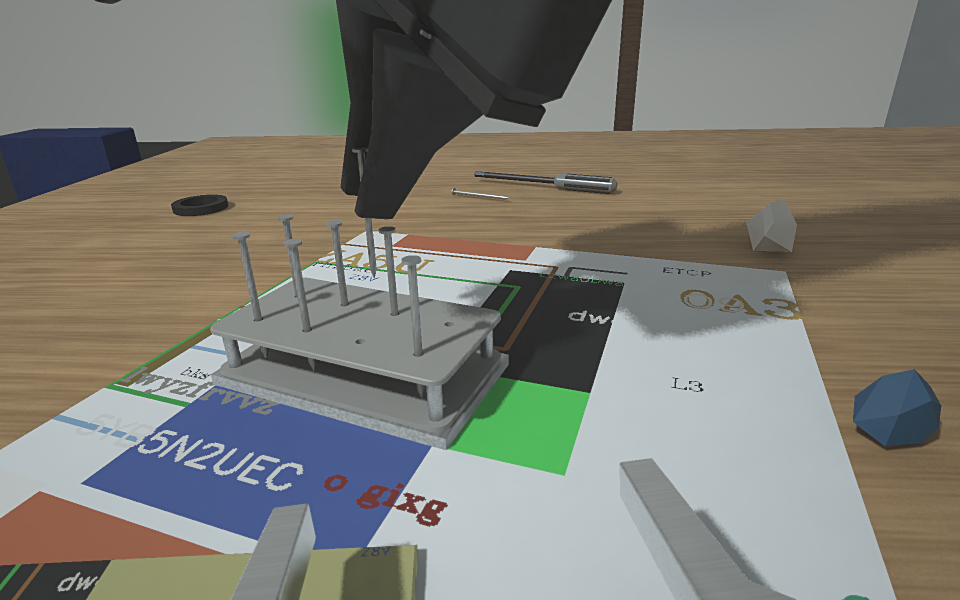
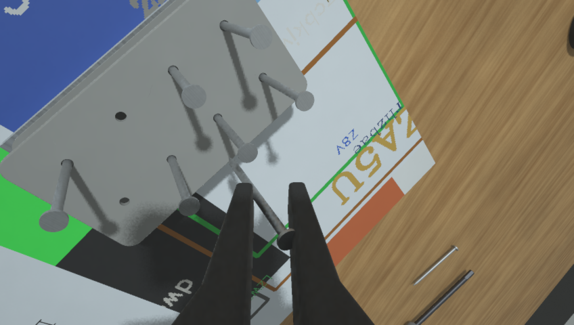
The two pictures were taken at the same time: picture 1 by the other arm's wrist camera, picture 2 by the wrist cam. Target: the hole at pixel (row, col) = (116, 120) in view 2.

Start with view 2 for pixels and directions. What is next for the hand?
Move the gripped pin 27.7 mm to the left and 27.2 mm toward the viewer. Then push it straight in.
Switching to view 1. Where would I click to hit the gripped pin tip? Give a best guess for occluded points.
(374, 278)
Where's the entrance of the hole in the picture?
(360, 341)
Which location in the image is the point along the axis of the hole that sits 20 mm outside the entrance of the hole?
(353, 289)
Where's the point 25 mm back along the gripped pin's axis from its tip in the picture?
(368, 219)
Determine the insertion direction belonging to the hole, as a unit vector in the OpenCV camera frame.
[0.02, 0.91, 0.42]
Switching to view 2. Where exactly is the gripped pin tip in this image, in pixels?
(229, 158)
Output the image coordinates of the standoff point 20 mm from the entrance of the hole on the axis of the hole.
(123, 138)
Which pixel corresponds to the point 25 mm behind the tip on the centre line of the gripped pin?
(252, 189)
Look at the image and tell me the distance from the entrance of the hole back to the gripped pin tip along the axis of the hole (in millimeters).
7.8
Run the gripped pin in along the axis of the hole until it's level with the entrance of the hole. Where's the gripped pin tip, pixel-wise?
(223, 150)
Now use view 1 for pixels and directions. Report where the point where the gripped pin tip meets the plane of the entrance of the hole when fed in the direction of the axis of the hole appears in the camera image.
(376, 295)
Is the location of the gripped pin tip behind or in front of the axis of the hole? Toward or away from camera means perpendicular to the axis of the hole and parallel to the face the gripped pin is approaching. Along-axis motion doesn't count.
Behind
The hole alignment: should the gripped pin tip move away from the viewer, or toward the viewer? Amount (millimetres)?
38.0 mm toward
